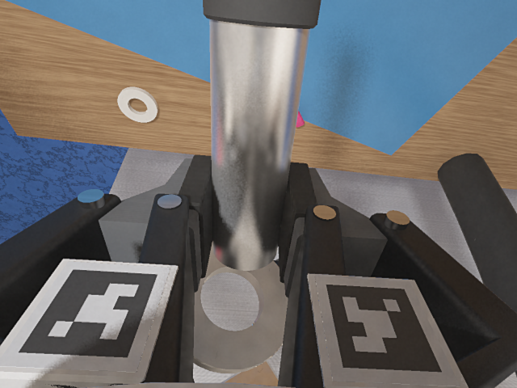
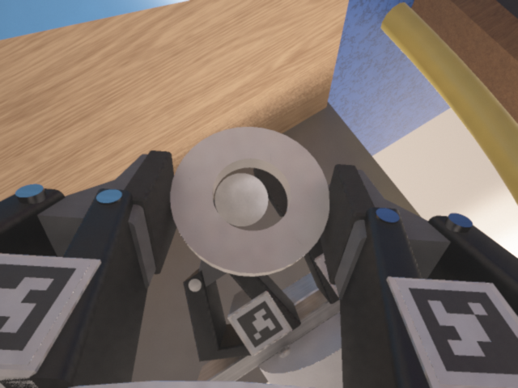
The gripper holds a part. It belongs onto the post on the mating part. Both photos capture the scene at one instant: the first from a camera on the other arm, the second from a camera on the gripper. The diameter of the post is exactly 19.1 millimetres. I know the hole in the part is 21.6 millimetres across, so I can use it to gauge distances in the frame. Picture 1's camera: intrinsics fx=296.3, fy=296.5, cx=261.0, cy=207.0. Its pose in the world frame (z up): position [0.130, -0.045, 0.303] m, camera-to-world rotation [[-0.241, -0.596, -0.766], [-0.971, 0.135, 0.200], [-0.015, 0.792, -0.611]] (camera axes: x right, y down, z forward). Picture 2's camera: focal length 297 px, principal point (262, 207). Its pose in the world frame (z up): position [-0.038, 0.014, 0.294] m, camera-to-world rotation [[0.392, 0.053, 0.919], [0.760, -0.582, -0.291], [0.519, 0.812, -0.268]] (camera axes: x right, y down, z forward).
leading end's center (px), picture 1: (233, 296)
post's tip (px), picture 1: (245, 246)
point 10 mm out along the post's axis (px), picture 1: (243, 270)
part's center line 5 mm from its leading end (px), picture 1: (229, 301)
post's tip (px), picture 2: (241, 199)
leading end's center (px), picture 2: (250, 200)
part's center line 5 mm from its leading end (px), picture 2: (252, 193)
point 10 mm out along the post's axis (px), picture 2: (240, 199)
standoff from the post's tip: 20.5 mm
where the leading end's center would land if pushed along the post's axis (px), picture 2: (251, 200)
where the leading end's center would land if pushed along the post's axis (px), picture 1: (235, 250)
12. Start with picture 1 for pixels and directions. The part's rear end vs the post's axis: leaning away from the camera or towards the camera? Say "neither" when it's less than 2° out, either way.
away
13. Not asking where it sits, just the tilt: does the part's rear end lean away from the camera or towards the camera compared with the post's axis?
away
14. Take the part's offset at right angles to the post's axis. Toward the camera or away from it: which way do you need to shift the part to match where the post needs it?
Away
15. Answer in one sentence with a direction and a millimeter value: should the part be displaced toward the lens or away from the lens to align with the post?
It should be displaced 1.9 mm away from the lens.
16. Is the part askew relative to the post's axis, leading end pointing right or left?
right
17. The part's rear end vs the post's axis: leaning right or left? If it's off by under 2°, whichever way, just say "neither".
left
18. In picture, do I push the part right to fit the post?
Yes
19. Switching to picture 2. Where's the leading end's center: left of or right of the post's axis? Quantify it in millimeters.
3.4 mm right
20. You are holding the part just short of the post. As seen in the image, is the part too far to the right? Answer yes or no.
Yes
